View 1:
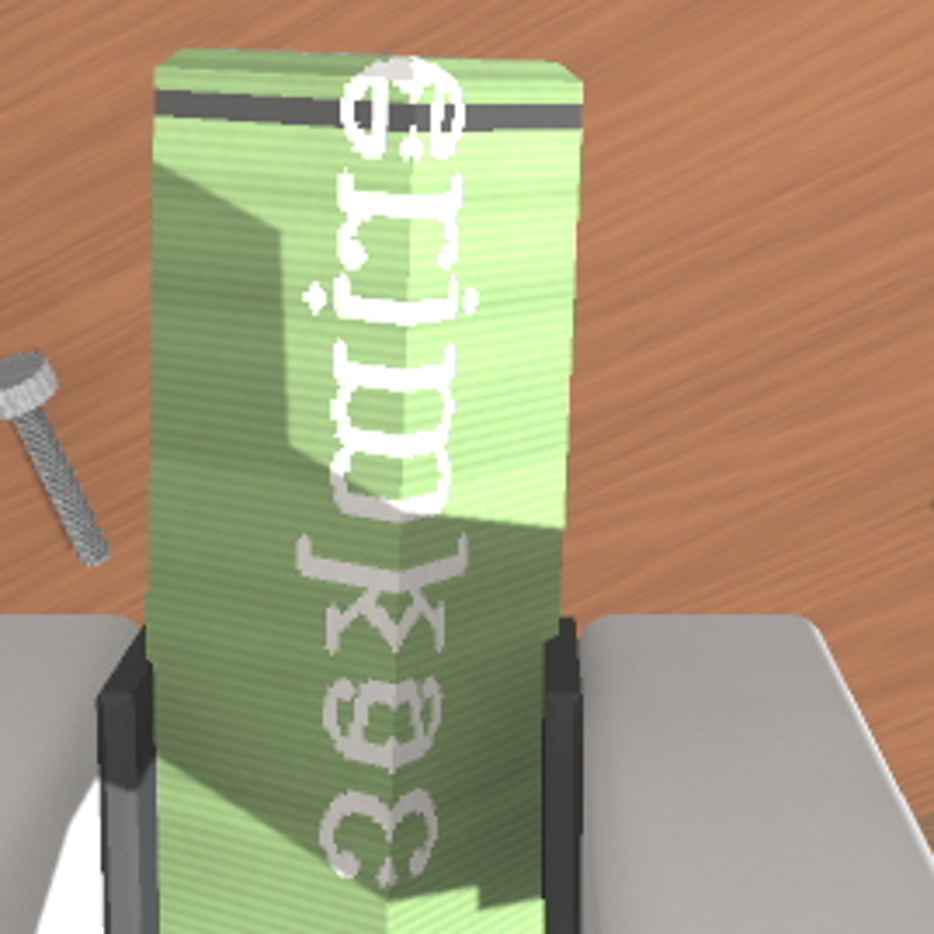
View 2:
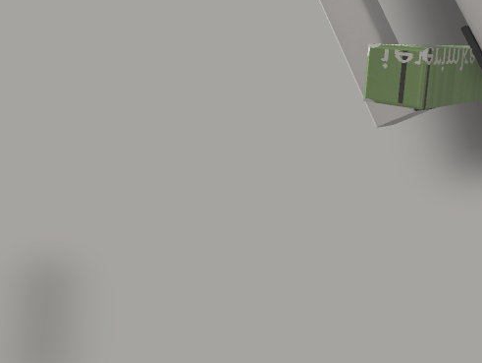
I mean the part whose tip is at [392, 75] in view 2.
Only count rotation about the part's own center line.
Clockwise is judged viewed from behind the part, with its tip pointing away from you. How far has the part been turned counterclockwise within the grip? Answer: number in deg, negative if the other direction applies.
+31
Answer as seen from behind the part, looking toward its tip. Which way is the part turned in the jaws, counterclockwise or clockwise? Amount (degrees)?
counterclockwise, 31 degrees
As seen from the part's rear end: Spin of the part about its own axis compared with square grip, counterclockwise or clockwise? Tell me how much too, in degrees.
counterclockwise, 31 degrees
